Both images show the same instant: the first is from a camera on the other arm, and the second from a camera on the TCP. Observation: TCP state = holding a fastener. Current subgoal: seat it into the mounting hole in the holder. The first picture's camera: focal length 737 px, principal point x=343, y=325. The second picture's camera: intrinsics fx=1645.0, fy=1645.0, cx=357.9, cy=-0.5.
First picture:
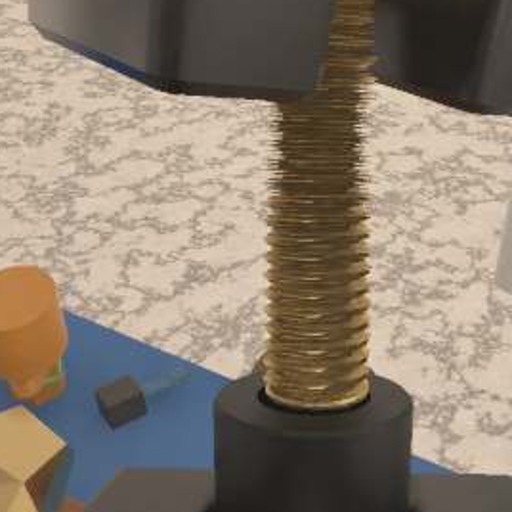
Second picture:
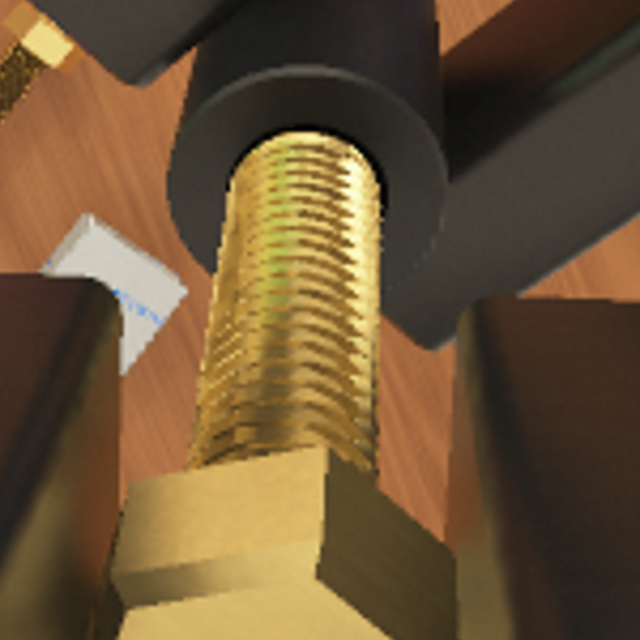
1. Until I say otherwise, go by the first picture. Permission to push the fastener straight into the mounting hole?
Yes. It's lined up and straight, so push it straight in.
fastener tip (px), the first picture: x=316, y=393
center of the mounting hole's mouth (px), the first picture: x=314, y=394
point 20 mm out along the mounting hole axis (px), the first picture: x=316, y=176
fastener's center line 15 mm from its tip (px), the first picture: x=318, y=232
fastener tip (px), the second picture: x=305, y=194
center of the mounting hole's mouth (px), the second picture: x=307, y=195
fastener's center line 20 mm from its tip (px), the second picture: x=290, y=382
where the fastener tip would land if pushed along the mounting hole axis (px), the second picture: x=305, y=192
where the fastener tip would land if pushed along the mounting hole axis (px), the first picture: x=316, y=395
